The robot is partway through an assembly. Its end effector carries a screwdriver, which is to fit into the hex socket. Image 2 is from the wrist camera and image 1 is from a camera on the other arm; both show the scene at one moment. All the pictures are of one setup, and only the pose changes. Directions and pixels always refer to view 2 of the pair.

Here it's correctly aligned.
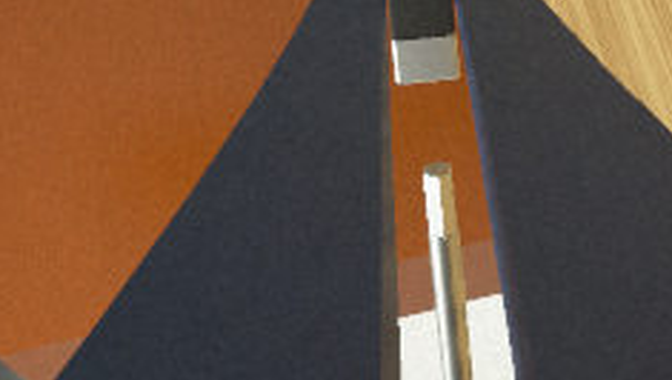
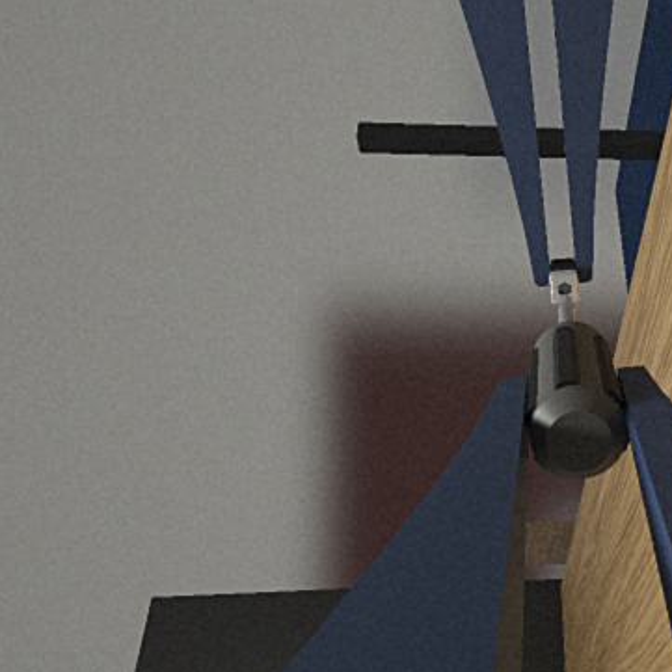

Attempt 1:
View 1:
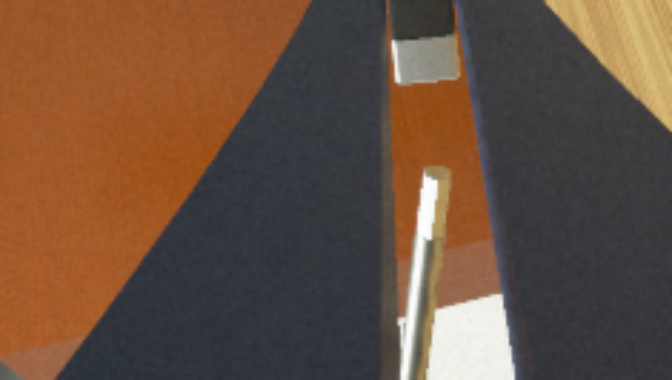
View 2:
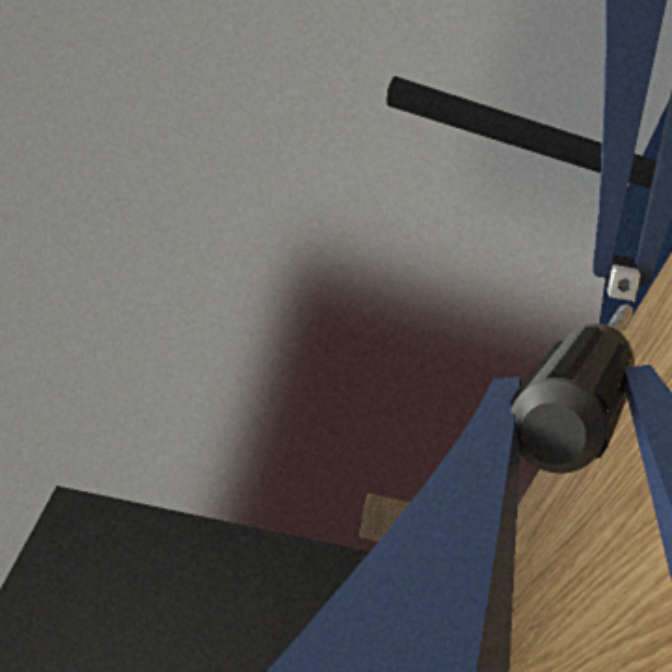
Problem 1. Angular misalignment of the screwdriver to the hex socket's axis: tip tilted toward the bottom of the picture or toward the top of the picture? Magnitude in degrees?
Down, 1.7°
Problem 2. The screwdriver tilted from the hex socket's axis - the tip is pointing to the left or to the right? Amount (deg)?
Right, 11.3°
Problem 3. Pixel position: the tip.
[626, 311]
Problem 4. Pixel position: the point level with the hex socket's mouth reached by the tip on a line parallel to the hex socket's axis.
[622, 296]
